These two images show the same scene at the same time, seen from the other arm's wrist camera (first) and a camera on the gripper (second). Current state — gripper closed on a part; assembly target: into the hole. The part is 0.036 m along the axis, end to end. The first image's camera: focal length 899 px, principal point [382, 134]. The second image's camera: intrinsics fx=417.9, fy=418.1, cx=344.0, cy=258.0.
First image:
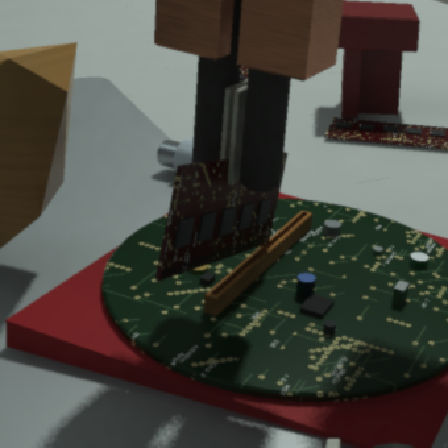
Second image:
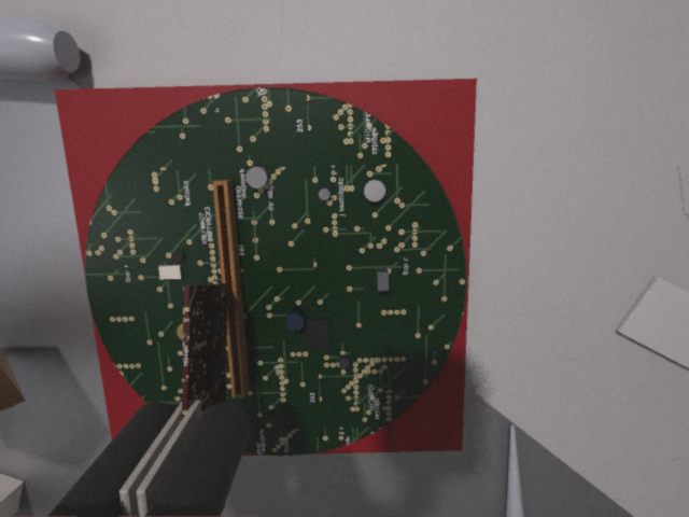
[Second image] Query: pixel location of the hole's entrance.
[229, 295]

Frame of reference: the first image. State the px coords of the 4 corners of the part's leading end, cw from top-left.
[157, 279], [263, 243], [266, 244], [162, 280]

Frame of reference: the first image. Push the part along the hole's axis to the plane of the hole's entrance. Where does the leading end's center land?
[216, 284]

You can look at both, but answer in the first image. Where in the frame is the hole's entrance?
[264, 249]

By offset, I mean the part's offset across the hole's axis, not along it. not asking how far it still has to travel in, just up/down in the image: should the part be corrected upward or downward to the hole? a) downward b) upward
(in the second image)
b

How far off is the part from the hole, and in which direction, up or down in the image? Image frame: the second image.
32 mm down

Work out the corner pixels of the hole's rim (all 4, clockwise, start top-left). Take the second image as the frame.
[216, 188], [223, 188], [241, 392], [235, 392]

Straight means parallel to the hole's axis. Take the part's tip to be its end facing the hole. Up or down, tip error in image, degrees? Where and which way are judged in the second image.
Down 15°

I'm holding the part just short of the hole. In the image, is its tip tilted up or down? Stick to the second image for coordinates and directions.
Down

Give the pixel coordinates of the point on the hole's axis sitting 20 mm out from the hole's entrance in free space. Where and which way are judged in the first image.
[268, 201]

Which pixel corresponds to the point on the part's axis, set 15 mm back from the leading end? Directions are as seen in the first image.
[227, 217]

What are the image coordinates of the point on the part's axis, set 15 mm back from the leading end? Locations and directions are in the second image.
[210, 407]

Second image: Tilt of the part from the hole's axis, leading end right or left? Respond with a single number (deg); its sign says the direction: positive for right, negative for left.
0

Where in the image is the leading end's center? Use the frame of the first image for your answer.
[218, 259]

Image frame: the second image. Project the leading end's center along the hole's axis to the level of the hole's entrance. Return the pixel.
[231, 379]

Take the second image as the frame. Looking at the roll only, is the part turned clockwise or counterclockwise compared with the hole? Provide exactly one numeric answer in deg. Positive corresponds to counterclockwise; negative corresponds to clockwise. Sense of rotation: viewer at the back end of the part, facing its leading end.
-1

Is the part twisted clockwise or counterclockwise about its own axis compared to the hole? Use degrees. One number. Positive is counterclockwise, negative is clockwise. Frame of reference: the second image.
-1

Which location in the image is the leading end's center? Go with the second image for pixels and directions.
[224, 393]

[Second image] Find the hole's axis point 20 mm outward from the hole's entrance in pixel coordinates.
[212, 315]

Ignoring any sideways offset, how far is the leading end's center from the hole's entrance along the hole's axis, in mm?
10 mm

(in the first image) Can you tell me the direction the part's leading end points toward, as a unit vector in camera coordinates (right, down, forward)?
[-0.21, 0.97, 0.10]

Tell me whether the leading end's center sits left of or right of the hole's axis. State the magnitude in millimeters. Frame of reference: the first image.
16 mm left

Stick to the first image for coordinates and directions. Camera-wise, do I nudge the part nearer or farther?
farther

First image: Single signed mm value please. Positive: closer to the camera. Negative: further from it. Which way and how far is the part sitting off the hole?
28
